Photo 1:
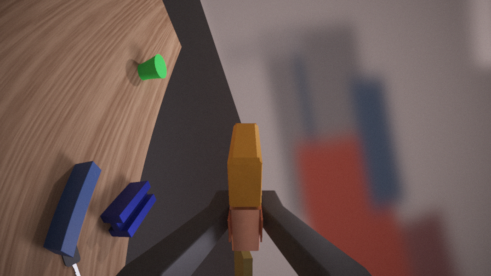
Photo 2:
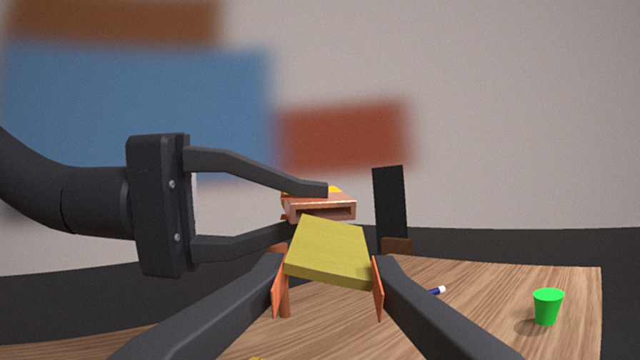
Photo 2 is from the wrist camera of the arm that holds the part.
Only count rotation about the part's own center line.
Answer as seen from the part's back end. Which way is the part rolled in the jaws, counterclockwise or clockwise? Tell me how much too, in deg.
clockwise, 12°

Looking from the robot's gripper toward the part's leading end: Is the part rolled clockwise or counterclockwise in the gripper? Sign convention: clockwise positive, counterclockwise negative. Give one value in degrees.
12

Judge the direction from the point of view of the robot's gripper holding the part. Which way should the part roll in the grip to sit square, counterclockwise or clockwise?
counterclockwise

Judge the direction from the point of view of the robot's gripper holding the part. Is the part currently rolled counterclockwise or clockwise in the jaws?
clockwise
